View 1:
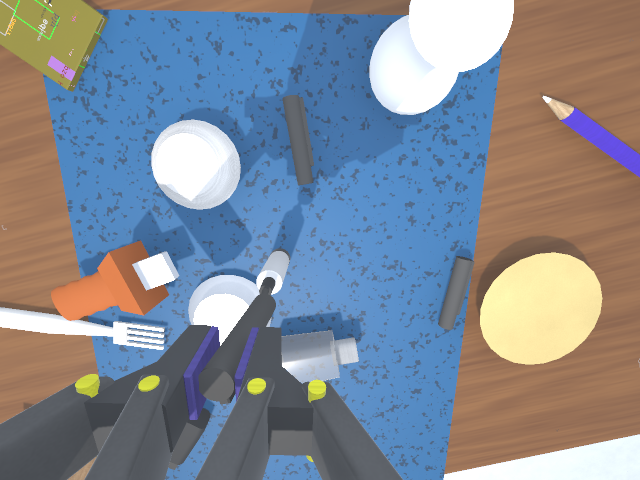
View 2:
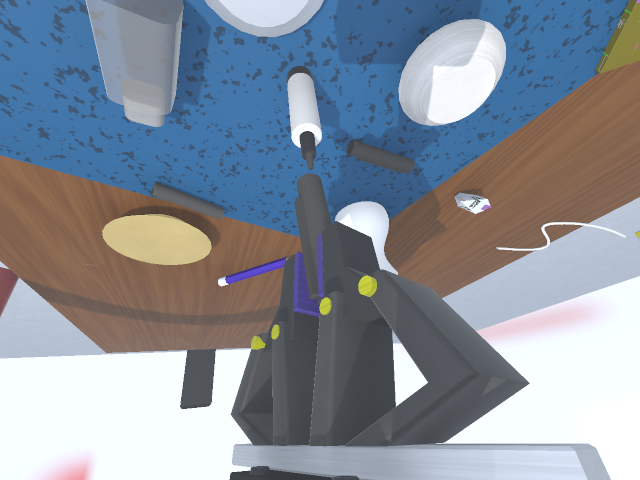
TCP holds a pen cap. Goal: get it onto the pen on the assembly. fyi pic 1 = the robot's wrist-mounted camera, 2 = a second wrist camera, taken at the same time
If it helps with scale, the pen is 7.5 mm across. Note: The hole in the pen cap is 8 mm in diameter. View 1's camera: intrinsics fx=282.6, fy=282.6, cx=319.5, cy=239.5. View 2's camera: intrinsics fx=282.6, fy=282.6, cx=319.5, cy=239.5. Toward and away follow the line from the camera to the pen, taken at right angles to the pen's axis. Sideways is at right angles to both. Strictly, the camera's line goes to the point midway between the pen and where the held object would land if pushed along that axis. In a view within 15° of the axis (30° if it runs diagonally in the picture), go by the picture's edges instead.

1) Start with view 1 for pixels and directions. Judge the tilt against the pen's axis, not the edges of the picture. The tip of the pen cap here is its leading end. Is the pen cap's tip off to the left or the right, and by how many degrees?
The right, 4.6°
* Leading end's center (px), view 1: [264, 304]
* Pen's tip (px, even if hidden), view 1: [262, 298]
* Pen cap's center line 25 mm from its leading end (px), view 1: [248, 330]
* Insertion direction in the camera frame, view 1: [-0.01, -0.22, 0.98]
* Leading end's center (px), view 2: [309, 182]
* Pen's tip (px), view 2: [310, 168]
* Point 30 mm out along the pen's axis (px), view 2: [317, 223]
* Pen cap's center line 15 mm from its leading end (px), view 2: [314, 208]
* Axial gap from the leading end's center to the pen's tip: 6.7 mm
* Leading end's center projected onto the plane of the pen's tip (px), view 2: [307, 171]
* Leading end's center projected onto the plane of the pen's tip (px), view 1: [267, 298]
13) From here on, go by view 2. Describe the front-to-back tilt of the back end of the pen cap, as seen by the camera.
Leaning toward the camera
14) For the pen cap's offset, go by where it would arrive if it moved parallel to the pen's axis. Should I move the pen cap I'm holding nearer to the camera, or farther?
I should move it nearer.
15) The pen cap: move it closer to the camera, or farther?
Closer
